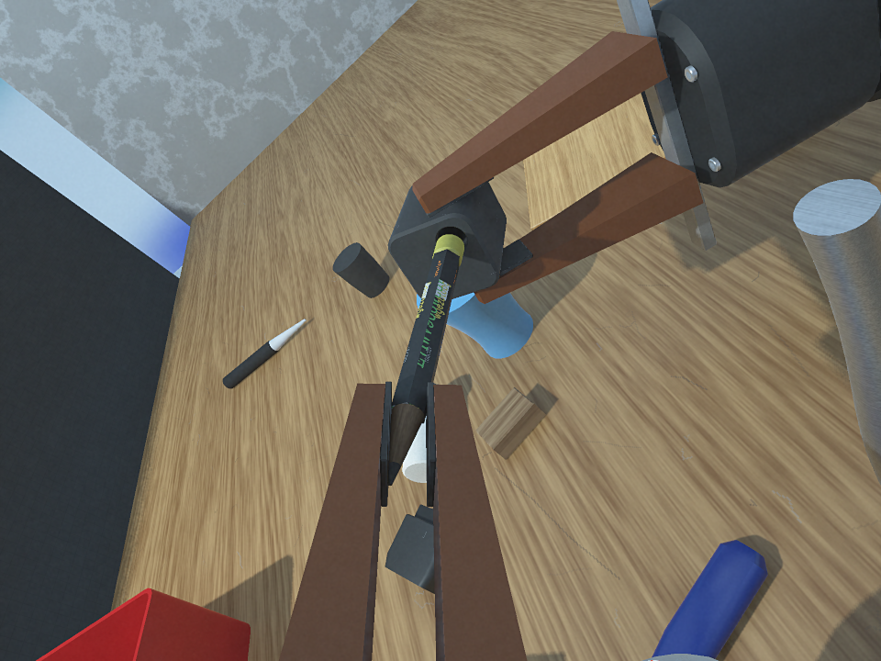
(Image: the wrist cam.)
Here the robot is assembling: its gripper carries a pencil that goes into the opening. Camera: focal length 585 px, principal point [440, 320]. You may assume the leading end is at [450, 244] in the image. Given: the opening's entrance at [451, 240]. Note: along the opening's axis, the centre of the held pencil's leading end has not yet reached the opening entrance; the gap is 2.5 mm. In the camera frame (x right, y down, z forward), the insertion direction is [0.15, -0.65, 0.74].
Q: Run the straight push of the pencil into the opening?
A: Yes. It's lined up and straight, so slide it straight in.
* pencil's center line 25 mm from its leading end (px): [439, 289]
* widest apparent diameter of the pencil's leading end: 22 px
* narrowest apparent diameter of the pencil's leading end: 18 px
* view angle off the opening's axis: 34 degrees
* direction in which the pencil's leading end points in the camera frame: [0.15, -0.65, 0.74]
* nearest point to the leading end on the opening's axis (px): [450, 244]
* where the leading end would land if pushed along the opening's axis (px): [451, 240]
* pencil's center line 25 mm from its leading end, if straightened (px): [439, 289]
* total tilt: 0 degrees
